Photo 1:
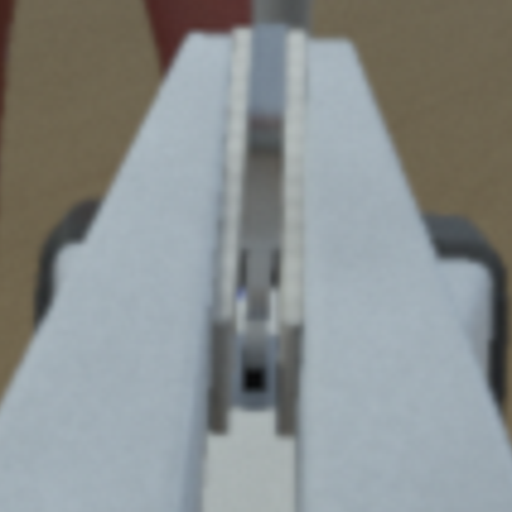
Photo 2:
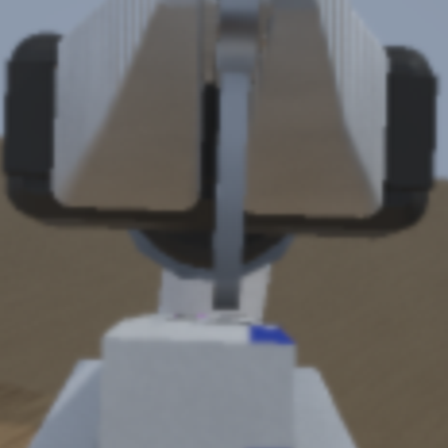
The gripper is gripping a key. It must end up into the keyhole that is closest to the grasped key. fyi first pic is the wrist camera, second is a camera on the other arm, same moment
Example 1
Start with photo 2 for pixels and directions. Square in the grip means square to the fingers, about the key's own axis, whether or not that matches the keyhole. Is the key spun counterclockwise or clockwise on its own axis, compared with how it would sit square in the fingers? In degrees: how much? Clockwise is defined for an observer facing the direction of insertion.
Unclear from this view: probably between 7 degrees clockwise and 21 degrees counterclockwise. A closer look or another angle would help.

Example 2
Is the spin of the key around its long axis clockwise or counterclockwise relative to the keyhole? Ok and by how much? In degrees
Hard to tell from this view: probably between 17 degrees clockwise and 11 degrees counterclockwise. I'd look again from closer, or from another side.
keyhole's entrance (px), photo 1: x=254, y=369
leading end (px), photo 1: x=255, y=362
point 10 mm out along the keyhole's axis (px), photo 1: x=257, y=309
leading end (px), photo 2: x=225, y=310
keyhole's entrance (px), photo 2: x=225, y=322
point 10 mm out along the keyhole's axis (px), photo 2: x=228, y=227
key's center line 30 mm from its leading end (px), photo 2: x=236, y=23
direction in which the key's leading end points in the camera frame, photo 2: [-0.04, 1.00, -0.01]
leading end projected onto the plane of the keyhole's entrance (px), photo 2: x=225, y=322
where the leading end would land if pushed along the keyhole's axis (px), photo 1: x=254, y=369
